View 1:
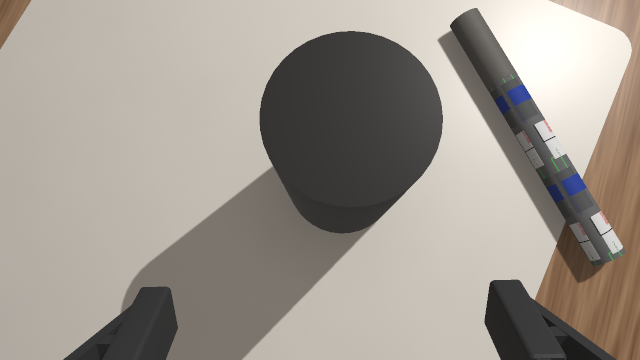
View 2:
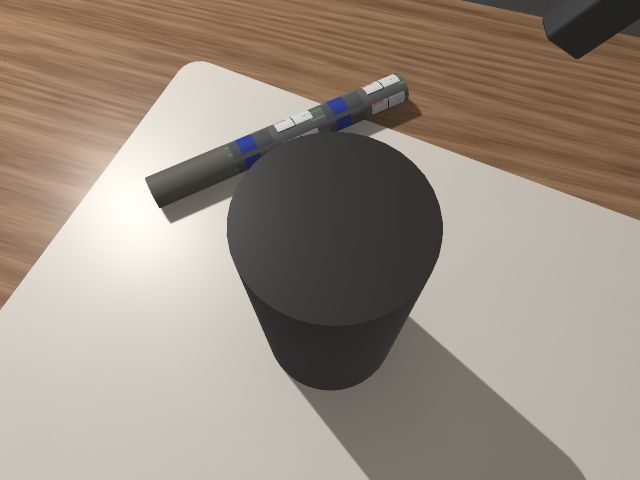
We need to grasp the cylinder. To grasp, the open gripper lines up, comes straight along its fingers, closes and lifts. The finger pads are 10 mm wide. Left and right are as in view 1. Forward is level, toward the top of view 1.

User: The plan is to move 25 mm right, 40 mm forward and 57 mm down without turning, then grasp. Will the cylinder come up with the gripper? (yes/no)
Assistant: no
